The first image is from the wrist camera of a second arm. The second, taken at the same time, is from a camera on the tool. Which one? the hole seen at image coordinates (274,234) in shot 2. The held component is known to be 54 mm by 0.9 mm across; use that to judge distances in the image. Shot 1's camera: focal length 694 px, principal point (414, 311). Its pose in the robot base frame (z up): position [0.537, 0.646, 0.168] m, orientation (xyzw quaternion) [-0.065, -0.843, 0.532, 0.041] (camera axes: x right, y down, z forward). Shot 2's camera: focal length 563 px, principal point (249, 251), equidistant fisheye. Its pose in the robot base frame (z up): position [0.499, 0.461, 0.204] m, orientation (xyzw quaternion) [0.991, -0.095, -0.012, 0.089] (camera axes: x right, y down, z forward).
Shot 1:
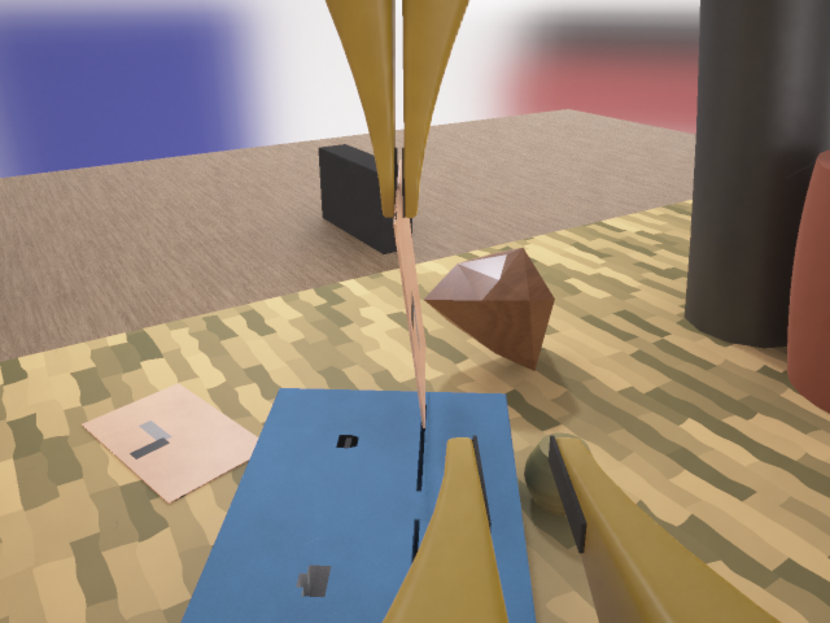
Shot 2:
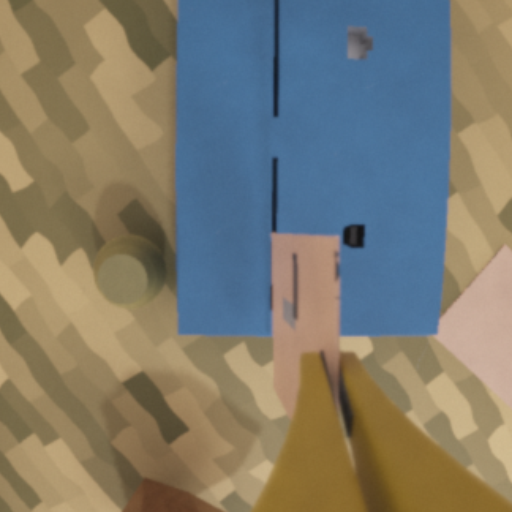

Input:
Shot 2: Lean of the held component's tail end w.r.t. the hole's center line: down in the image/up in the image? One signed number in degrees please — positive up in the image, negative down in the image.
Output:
8
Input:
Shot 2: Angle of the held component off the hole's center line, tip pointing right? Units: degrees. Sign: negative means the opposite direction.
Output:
-6
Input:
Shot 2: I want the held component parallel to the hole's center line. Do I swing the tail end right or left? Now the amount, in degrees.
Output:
left, 6°
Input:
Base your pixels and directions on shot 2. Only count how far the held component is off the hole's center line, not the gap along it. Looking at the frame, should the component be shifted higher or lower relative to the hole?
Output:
Higher
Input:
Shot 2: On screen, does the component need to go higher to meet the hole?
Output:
Yes
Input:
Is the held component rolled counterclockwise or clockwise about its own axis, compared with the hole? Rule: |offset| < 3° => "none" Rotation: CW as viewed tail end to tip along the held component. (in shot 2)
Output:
none
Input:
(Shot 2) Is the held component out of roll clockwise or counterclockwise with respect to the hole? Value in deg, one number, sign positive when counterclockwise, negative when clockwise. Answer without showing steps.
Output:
1
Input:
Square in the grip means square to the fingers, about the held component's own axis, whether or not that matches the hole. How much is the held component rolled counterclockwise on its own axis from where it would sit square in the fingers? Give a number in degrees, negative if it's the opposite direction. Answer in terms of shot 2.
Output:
1
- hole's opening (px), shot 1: (421, 443)
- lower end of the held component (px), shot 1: (424, 383)
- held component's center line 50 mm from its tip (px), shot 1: (410, 278)
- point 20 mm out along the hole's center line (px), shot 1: (422, 399)
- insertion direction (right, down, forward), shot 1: [0.00, 0.90, 0.43]
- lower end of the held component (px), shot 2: (273, 312)
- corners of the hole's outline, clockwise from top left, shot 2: (272, 158), (277, 158), (275, 308), (270, 307)
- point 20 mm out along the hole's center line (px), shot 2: (276, 244)
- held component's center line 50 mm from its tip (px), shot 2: (301, 340)
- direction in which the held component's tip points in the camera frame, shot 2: [-0.10, -0.04, 0.99]
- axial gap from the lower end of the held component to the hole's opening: 11.8 mm
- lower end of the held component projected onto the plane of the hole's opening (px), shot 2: (272, 303)
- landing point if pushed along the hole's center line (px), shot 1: (424, 407)
